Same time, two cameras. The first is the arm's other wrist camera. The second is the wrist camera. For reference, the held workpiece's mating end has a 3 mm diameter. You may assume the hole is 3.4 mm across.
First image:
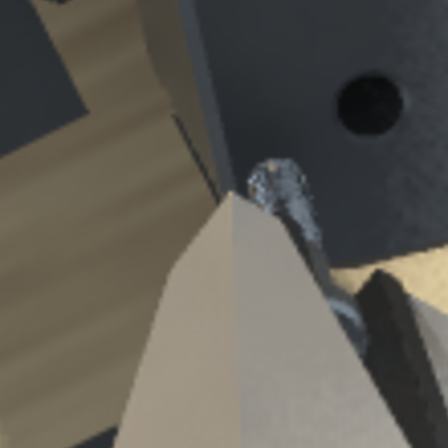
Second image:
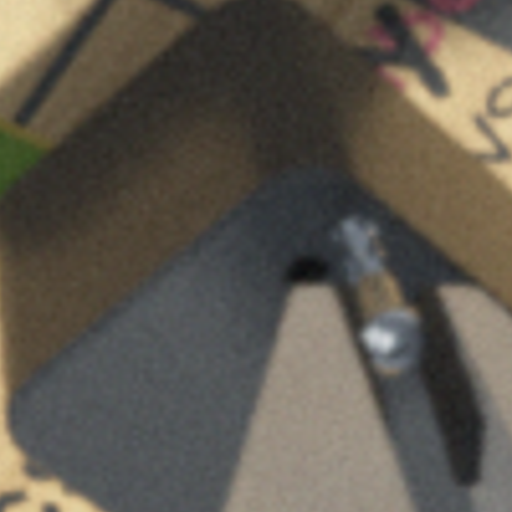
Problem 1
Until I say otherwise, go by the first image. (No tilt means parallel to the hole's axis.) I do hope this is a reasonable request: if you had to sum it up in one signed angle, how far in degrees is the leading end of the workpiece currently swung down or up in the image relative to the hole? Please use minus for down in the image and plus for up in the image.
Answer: +9°
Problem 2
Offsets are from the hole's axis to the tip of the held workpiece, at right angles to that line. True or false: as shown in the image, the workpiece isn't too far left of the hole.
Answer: False
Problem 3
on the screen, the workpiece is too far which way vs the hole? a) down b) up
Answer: a
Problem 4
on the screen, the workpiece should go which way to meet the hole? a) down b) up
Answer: b
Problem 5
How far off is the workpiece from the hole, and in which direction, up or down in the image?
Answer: 3 mm down
